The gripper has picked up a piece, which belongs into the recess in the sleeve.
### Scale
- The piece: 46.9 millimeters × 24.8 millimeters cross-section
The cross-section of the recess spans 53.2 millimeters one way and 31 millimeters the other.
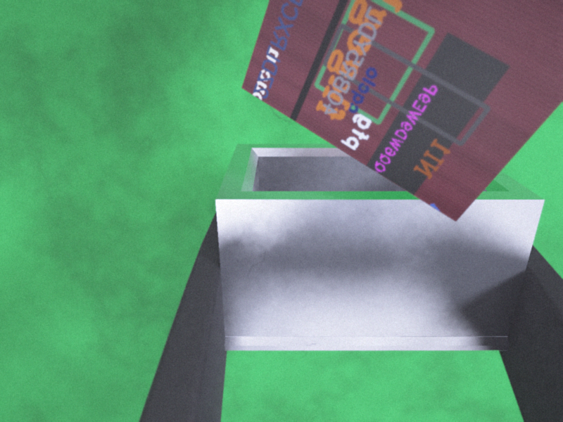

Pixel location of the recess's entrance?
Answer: [361, 166]
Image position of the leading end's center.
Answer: [364, 130]
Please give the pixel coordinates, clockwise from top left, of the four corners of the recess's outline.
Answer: [258, 149], [445, 149], [496, 187], [251, 187]
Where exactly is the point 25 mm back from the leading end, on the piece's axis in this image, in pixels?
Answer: [432, 10]
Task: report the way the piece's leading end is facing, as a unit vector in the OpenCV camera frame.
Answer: [-0.34, 0.70, 0.63]
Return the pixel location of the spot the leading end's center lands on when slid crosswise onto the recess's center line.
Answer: [365, 117]
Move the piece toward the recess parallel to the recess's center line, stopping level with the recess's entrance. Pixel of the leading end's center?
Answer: [359, 186]
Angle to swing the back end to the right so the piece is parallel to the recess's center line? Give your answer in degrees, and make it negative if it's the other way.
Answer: -23
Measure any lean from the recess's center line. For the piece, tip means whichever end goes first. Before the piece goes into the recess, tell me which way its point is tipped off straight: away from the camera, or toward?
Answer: Away
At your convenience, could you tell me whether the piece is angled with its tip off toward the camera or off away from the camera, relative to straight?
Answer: Away
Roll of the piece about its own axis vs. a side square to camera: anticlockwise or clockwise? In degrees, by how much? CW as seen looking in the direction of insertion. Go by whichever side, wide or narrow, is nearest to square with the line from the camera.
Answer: Clockwise, 7 degrees
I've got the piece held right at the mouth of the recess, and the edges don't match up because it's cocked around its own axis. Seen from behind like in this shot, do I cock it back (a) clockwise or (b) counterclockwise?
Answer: b
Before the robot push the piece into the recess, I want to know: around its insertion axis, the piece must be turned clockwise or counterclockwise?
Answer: Counterclockwise
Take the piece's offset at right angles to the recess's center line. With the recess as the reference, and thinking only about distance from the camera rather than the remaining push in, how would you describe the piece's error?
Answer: Closer to the camera than the target
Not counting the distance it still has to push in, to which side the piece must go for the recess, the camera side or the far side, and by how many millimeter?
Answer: To the far side, 14.9 mm.
